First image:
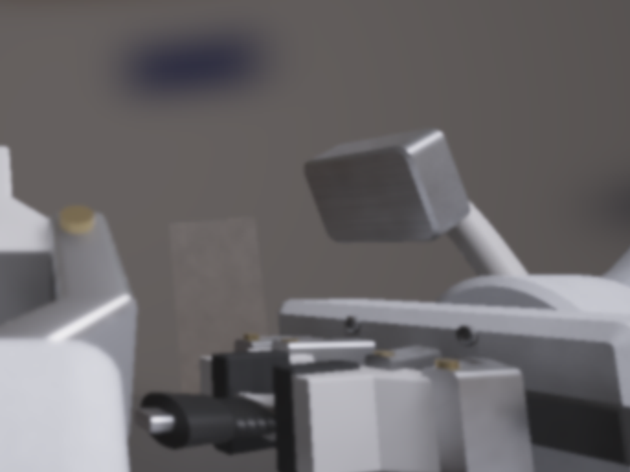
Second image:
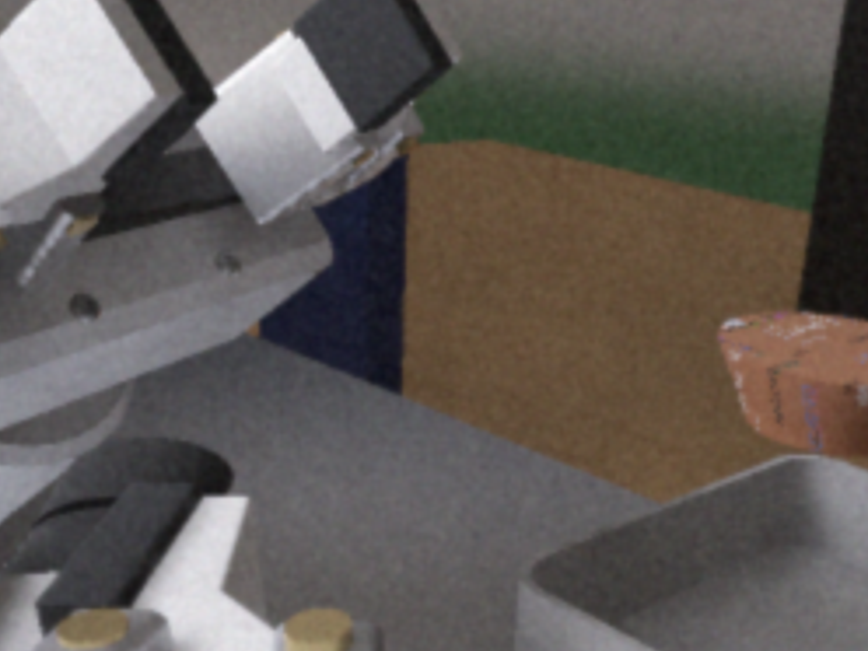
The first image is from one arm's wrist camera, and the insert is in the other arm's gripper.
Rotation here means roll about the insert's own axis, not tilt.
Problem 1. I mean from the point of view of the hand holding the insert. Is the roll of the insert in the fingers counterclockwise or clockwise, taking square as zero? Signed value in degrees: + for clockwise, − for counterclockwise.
-5
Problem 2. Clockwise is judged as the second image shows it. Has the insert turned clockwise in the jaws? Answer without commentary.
No
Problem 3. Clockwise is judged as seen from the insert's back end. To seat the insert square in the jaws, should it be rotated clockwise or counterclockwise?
Clockwise
